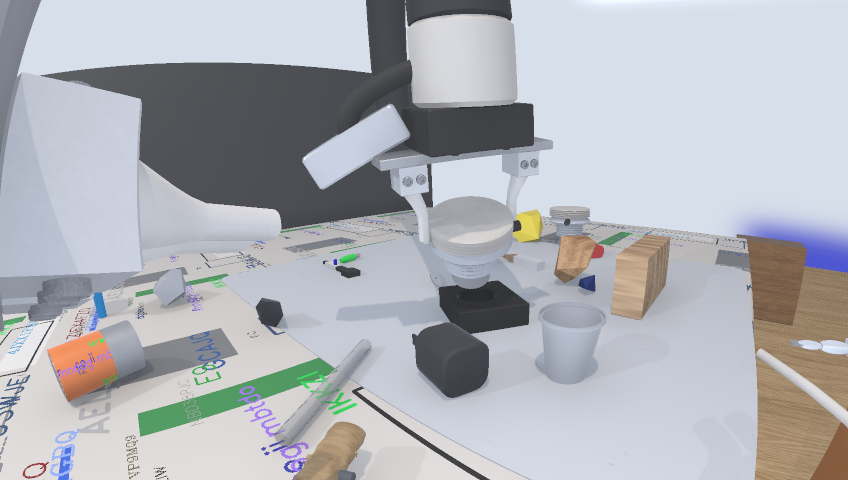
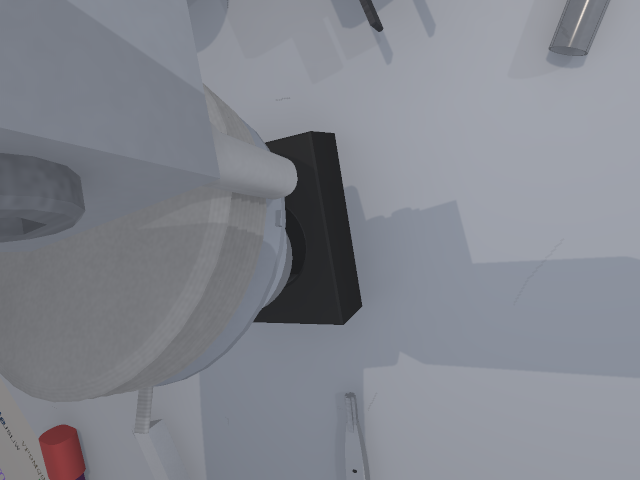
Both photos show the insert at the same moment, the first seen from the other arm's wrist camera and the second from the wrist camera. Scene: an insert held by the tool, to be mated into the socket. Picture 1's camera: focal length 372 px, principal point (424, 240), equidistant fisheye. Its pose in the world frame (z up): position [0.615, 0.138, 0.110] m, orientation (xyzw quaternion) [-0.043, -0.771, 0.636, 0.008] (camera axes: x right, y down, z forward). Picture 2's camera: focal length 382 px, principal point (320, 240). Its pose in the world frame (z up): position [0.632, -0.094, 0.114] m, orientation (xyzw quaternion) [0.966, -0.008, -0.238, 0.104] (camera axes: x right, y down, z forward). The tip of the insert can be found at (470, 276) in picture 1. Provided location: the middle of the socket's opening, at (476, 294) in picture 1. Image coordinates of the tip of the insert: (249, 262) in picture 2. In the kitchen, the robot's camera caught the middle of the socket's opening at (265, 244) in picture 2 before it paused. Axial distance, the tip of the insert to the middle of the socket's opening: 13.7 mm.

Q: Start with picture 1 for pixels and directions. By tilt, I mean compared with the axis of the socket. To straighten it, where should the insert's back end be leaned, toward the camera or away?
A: It should be leaned away from the camera.
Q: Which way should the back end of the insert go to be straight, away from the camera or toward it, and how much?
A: Away from the camera, 25 degrees.
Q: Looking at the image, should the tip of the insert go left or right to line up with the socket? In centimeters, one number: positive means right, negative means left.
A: 0.4
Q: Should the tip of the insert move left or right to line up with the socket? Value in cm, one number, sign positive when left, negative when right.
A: -0.4
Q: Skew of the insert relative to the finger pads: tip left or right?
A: right
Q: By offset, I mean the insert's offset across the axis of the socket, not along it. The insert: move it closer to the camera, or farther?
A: Closer
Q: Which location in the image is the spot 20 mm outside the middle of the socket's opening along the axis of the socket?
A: (476, 268)
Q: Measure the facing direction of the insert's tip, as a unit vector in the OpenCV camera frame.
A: [0.09, 0.81, 0.58]
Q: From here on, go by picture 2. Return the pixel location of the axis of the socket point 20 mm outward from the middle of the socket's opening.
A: (222, 259)
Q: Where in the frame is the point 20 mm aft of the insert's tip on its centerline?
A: (204, 248)
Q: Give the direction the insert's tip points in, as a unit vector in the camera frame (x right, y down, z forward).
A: [0.37, 0.21, 0.91]
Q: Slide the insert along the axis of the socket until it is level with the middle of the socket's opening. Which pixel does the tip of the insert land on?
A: (276, 251)
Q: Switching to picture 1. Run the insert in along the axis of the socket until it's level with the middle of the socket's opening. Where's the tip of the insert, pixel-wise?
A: (471, 293)
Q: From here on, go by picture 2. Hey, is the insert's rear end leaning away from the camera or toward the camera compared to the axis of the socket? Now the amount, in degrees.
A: 14 deg toward
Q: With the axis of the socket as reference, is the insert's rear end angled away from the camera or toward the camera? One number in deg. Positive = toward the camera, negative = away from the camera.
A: 14
